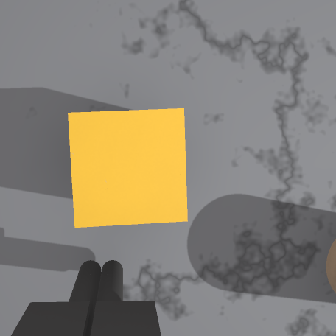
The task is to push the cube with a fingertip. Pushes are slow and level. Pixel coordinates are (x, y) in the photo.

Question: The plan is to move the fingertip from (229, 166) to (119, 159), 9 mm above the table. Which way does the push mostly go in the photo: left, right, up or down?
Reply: left

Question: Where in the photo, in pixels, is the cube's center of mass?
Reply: (128, 163)

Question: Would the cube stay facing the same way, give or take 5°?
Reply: Yes
